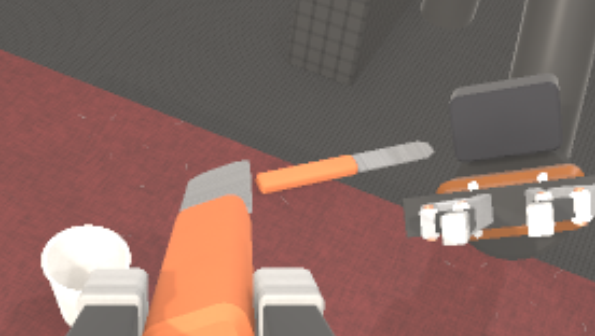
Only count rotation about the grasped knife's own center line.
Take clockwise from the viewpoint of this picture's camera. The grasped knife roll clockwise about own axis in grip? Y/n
no

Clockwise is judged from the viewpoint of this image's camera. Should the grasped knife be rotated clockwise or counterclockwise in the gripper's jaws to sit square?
clockwise

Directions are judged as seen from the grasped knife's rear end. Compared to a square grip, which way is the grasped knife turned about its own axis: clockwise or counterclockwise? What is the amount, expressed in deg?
19.6 degrees counterclockwise
